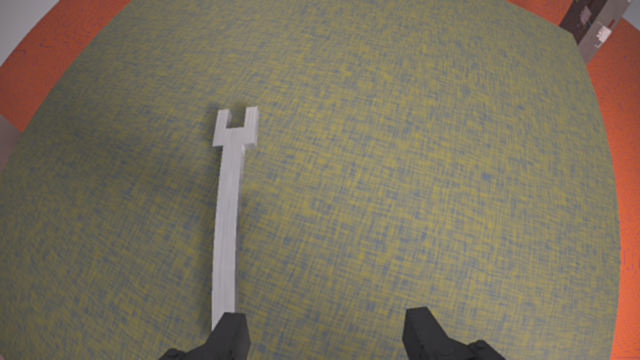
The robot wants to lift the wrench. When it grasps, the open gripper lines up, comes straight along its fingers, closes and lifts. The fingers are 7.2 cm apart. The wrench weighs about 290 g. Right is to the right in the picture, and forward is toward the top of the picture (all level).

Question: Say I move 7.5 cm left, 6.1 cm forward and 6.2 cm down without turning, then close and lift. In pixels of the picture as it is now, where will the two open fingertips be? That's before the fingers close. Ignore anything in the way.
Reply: [179, 232] and [269, 233]

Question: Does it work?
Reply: Yes.
